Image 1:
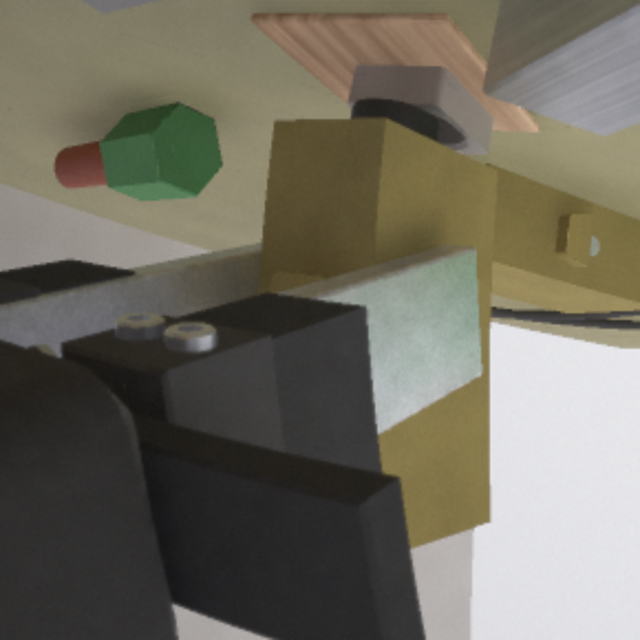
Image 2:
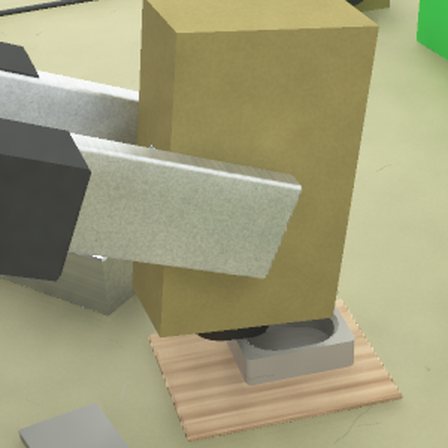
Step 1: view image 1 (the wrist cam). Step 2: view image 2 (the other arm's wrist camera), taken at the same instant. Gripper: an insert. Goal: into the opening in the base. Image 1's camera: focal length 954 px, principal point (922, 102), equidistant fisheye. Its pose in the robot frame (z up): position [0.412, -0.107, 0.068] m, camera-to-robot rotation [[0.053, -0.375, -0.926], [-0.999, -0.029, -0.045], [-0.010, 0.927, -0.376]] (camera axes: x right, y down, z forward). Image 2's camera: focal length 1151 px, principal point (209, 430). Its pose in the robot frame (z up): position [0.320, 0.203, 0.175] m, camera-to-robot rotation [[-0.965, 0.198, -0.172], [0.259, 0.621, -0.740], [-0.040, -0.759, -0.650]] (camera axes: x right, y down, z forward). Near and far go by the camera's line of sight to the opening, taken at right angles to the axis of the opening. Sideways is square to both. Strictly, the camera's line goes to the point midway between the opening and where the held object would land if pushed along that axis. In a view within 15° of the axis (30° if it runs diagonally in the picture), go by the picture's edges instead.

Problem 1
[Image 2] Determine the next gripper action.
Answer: Swing the insert's tail end 6 deg left and 4 deg closer to the camera, pivoting on its tip. Twist it 4 deg clockwise, as seen from its tail end. Move the insert 14.5 mm right and 1.8 mm farther from the camera. Then push it straight in.

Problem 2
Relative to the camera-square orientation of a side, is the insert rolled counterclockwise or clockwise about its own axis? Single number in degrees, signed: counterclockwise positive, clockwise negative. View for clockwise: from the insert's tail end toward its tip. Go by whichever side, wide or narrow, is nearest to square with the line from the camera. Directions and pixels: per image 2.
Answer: +22
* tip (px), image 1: (396, 111)
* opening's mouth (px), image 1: (419, 129)
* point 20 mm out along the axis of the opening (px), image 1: (402, 228)
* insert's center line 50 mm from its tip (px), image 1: (380, 389)
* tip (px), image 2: (229, 325)
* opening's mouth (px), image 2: (288, 326)
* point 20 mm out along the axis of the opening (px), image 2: (289, 256)
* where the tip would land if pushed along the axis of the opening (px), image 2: (229, 331)
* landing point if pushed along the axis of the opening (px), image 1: (398, 102)
